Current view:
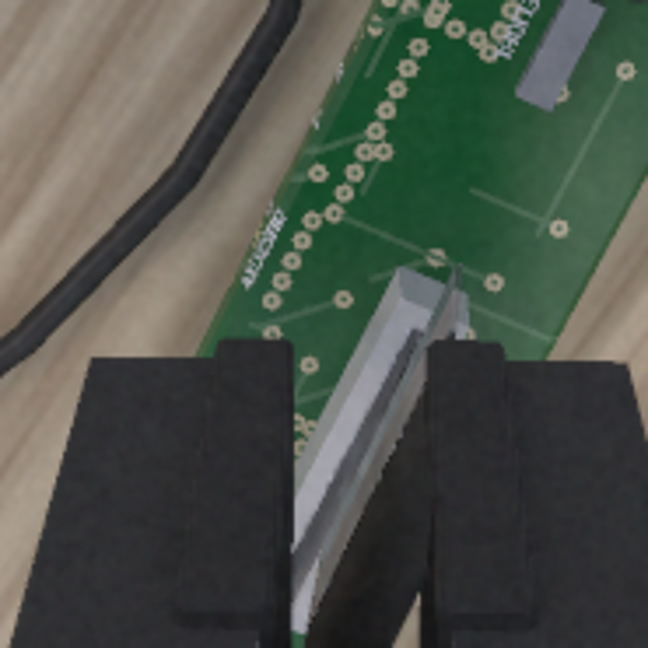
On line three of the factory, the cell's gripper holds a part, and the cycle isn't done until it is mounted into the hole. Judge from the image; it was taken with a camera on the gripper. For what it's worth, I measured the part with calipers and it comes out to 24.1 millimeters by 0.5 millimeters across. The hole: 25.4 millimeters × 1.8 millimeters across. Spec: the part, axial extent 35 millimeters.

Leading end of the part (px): (391, 407)
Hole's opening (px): (351, 470)
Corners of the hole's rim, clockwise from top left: (412, 329), (434, 338), (293, 605), (271, 597)
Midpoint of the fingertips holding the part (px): (357, 515)
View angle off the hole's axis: 34°
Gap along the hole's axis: 8.1 mm
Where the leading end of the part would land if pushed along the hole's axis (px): (391, 346)
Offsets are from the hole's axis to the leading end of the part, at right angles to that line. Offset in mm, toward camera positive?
10.5 mm
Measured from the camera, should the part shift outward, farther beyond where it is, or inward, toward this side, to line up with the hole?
Outward
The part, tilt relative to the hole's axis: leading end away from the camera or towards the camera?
Away
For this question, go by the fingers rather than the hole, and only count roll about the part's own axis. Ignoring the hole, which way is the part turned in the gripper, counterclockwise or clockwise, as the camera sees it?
It's turned clockwise in the gripper.
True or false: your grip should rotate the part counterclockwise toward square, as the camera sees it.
True
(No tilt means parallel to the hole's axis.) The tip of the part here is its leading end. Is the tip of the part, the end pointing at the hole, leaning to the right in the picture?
Yes
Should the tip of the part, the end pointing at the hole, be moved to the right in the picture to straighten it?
No
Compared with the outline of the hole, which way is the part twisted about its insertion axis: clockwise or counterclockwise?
It's twisted counterclockwise.
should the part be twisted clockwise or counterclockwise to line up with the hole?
clockwise
